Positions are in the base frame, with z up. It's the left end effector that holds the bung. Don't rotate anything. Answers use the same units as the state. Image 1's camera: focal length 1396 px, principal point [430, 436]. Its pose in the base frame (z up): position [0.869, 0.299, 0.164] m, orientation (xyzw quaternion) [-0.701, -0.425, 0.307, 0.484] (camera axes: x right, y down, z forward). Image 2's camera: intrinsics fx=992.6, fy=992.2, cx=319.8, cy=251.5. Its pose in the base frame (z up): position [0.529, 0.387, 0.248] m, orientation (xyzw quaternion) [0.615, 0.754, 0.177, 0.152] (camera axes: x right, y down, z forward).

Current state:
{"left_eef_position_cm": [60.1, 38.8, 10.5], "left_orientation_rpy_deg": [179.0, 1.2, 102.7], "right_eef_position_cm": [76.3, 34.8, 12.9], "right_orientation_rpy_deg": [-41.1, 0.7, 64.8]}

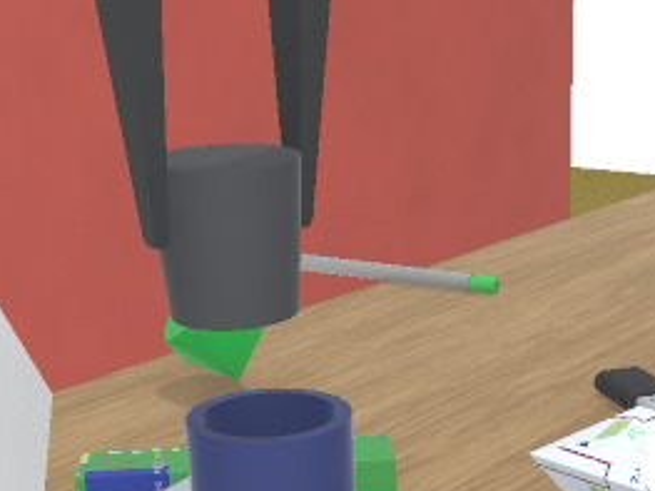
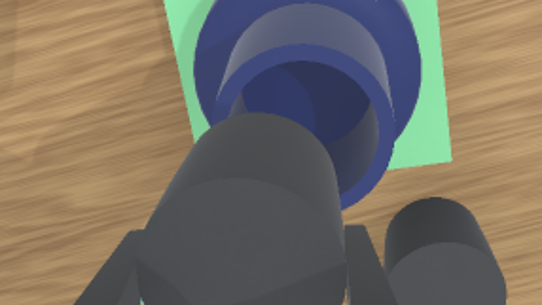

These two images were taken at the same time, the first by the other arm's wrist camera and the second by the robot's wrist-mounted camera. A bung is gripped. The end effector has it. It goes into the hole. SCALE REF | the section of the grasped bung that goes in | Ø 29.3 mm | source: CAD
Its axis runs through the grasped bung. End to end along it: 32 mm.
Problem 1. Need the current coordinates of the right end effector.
[76.3, 34.8, 12.9]
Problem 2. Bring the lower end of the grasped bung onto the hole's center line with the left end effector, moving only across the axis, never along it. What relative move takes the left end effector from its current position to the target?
[-0.2, 0.7, 0.0]
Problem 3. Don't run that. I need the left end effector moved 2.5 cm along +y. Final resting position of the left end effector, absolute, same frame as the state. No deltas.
[60.1, 41.3, 10.5]
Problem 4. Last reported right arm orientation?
[-41.1, 0.7, 64.8]
